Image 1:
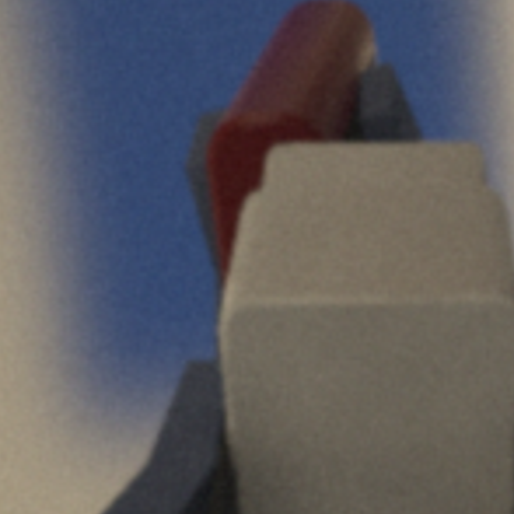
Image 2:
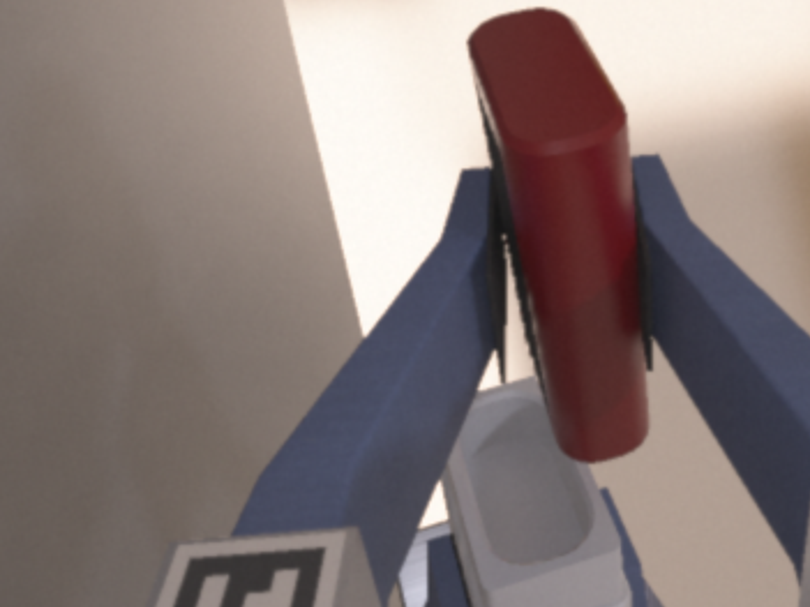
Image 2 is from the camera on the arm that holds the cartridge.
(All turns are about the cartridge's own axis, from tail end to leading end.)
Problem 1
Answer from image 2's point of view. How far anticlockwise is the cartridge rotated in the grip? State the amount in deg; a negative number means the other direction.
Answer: +12

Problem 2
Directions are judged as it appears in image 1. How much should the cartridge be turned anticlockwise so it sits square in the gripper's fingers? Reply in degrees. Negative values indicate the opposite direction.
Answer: +12

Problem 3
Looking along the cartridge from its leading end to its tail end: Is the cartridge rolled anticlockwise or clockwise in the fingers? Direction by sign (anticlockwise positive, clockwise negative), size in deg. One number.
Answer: -12
